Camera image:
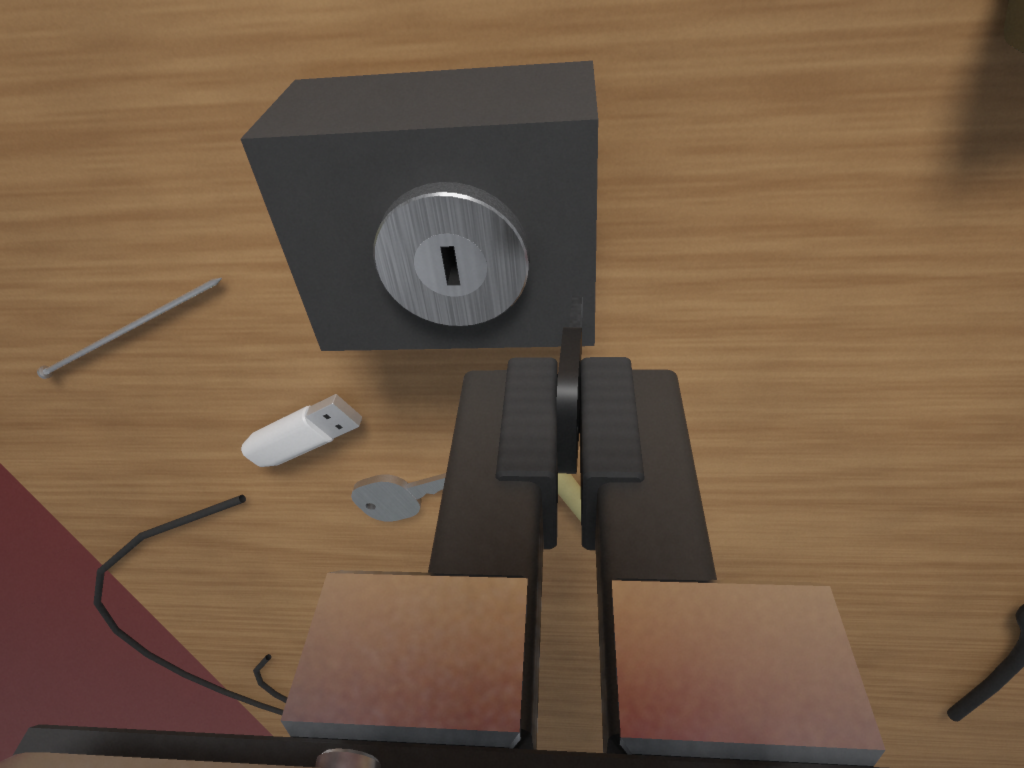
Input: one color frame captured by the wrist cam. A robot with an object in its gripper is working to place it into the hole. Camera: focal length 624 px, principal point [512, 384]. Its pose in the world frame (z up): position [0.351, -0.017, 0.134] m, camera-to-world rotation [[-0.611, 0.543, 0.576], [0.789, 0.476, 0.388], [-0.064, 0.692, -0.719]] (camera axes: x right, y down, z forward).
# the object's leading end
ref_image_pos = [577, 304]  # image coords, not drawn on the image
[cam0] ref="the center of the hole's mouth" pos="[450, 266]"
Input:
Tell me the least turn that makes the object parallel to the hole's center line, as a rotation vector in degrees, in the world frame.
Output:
[-5, 1, 0]
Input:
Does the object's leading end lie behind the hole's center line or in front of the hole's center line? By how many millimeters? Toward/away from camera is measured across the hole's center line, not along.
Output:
behind, 4.3 mm
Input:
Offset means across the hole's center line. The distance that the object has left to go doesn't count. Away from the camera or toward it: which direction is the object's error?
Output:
Away from the camera.
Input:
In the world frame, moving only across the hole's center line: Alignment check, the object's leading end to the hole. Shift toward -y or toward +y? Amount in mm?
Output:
-y, 23.2 mm
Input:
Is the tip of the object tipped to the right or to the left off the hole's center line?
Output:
right
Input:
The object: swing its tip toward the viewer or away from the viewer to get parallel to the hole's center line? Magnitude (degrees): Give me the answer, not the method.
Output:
toward, 4 degrees
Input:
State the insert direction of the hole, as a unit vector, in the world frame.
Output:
[0.00, 0.00, -1.00]
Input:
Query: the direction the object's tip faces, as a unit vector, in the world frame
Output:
[0.02, 0.09, -1.00]
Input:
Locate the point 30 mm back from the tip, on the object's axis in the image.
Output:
[569, 409]
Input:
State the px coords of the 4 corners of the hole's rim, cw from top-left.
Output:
[440, 246], [454, 245], [460, 285], [447, 285]
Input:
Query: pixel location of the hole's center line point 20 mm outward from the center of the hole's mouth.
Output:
[434, 333]
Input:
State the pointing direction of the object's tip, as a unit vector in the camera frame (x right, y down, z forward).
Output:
[0.12, -0.64, 0.76]
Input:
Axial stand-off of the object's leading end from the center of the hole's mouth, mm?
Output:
2.1 mm
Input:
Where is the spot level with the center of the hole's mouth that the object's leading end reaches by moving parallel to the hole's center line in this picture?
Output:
[577, 298]
